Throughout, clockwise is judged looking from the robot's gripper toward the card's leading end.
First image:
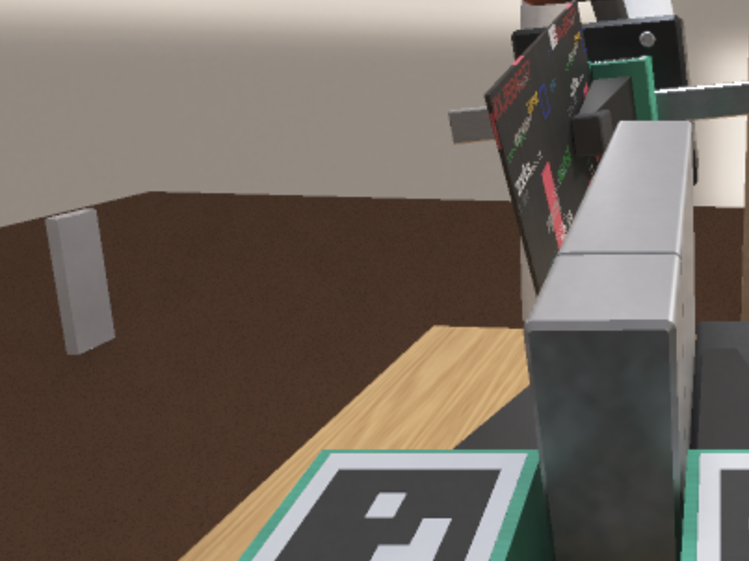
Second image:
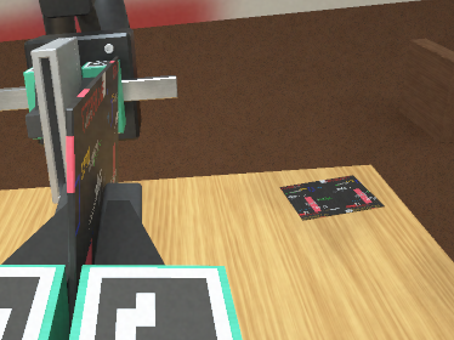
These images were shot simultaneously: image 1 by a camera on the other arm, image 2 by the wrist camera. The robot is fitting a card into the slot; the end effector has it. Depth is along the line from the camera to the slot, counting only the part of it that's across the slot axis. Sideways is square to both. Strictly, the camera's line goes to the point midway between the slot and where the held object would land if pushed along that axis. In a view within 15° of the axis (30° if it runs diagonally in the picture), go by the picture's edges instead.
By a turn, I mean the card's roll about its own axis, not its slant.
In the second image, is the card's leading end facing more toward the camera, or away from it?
Away
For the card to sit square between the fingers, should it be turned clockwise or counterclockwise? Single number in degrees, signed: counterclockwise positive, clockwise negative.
0
